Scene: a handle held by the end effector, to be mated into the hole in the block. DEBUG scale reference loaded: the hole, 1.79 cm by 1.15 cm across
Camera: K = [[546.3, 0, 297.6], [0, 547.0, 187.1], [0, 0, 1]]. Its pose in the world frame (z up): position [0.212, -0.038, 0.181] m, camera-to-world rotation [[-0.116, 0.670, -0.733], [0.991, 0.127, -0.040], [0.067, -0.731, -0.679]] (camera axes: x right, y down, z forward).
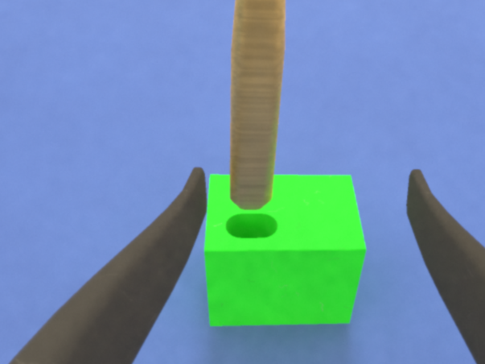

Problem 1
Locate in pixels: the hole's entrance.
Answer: (251, 225)
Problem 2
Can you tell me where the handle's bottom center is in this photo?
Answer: (250, 205)
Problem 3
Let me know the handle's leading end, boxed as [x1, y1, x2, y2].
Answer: [237, 200, 262, 210]
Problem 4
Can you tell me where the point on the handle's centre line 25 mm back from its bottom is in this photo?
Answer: (253, 143)
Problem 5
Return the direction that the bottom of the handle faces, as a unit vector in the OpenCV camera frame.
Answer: [-0.09, 0.72, 0.69]
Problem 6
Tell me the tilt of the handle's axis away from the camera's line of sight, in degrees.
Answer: 44
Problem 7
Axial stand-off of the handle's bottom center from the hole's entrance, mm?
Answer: 16 mm
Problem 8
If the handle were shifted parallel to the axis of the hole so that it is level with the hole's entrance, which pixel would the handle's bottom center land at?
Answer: (250, 239)
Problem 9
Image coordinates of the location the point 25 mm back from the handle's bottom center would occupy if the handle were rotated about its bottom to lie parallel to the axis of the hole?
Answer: (251, 142)
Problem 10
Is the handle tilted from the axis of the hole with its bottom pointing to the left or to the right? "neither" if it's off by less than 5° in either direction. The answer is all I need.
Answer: neither
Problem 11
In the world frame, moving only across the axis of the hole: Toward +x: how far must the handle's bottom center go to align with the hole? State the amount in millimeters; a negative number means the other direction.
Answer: -6
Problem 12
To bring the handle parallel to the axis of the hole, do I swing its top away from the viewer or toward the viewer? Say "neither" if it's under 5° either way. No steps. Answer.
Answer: neither
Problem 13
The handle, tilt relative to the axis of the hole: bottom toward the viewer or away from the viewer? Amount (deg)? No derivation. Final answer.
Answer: 1° away
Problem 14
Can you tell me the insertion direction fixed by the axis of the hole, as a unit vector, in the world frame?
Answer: [0.00, 0.00, -1.00]
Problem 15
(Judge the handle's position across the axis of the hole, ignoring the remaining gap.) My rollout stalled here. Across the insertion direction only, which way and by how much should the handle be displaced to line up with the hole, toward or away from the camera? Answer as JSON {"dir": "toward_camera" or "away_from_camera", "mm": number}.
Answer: {"dir": "away_from_camera", "mm": 6}
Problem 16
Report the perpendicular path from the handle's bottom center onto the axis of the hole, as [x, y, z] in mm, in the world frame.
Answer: [-6.3, -0.6, 0.0]
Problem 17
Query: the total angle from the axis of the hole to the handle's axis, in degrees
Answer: 2
